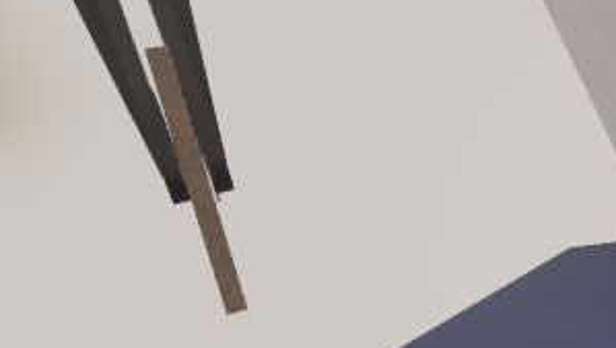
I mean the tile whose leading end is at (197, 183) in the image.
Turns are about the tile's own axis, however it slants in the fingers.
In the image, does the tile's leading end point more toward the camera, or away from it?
toward

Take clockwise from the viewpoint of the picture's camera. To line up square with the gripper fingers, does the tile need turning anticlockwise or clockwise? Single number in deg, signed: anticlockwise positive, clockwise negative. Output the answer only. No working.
+3
